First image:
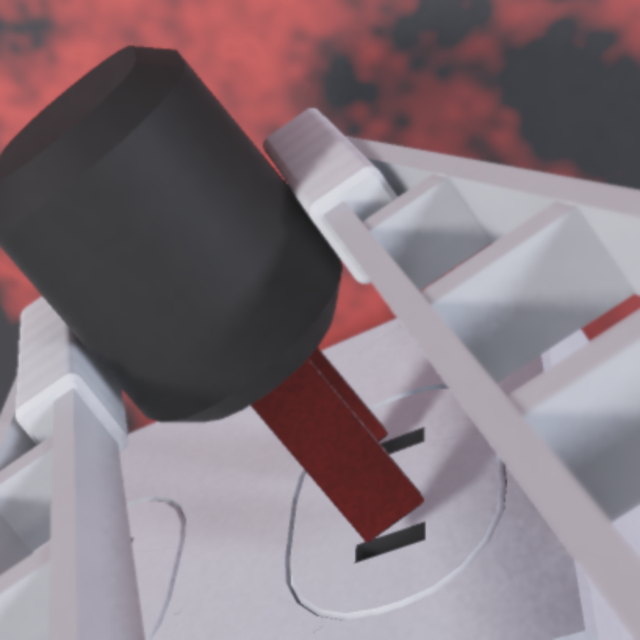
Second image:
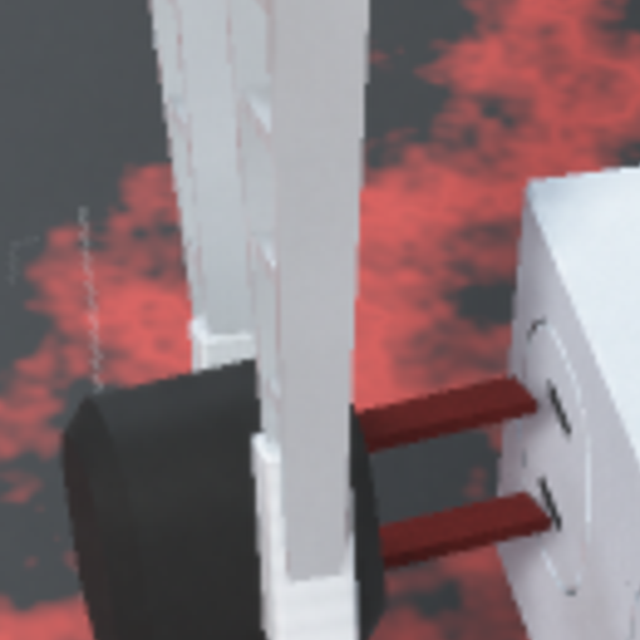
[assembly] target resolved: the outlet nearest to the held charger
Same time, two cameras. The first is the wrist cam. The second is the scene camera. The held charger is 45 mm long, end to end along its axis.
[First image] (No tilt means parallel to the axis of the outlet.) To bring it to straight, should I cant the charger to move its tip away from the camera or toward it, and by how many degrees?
Tip away from the camera, 4°
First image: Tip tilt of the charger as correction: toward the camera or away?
As correction, the tip should be tilted 4° away from the camera.
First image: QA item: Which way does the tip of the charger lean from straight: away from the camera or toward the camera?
The tip leans 4° toward the camera.
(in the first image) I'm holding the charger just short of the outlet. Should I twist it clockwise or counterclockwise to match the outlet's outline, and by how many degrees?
Clockwise, 20 degrees.
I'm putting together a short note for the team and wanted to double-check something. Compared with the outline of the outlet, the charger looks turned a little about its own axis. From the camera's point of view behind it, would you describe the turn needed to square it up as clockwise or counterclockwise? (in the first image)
Clockwise
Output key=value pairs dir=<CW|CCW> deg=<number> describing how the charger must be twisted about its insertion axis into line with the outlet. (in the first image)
dir=CW deg=20
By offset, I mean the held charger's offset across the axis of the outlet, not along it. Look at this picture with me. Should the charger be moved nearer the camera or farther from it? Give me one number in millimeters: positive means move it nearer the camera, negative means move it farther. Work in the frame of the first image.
-1.0 mm
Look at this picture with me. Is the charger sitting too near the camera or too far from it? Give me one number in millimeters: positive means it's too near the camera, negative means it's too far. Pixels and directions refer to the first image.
+1.0 mm
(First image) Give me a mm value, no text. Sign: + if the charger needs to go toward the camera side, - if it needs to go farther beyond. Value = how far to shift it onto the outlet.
-1.0
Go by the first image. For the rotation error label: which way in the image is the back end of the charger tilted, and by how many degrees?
Left, 3°
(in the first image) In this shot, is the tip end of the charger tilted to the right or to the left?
It's tilted to the right.
